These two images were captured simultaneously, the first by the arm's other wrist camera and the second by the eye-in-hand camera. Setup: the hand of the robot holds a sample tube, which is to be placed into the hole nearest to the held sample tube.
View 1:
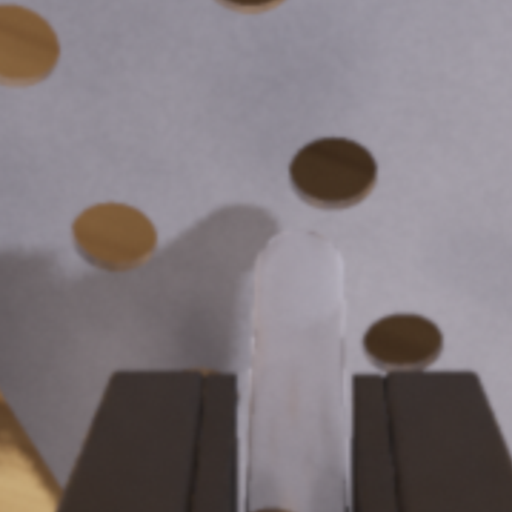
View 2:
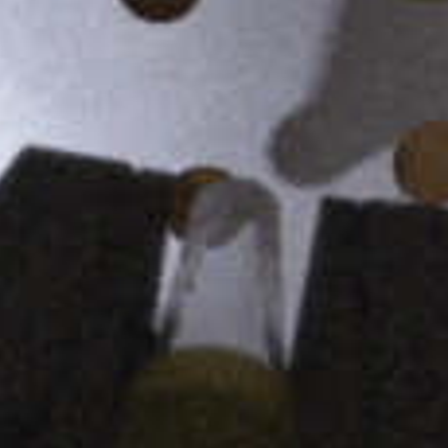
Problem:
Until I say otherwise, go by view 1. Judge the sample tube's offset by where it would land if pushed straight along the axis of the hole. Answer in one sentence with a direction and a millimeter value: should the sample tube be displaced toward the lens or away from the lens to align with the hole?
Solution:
It should be displaced 2.4 mm toward the lens.
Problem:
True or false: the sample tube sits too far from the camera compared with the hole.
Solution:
True
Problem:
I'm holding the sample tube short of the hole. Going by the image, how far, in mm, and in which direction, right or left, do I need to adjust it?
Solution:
3.3 mm, right
